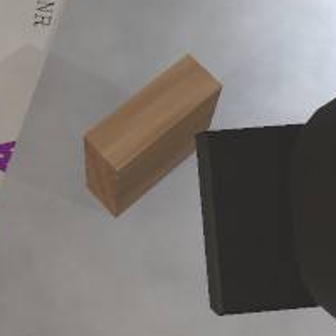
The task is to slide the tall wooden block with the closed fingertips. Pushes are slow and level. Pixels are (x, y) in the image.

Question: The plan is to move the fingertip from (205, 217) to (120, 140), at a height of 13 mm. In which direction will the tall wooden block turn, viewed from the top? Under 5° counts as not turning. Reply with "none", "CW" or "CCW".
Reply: CW
